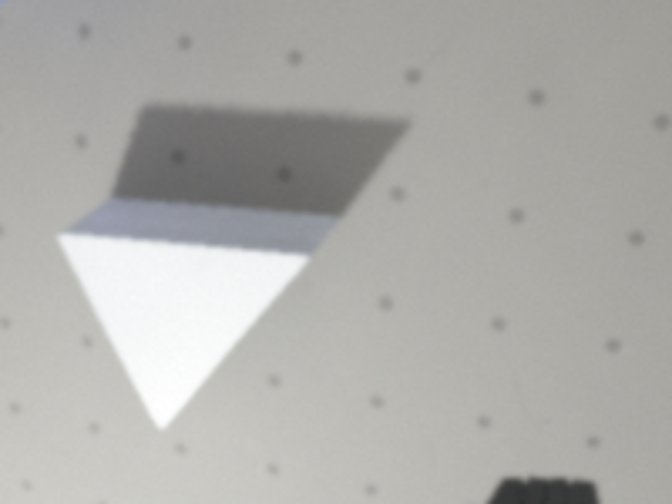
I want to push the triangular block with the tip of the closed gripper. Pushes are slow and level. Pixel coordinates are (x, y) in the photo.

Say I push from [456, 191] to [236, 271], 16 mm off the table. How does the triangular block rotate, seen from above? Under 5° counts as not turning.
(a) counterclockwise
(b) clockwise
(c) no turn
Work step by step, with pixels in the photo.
In the photo, it goes mostly left.
The center of mass is at [191, 287].
The push's line passes through the center of mass.
Pushing left, through the center of mass, slides it with almost no turn.
Answer: c
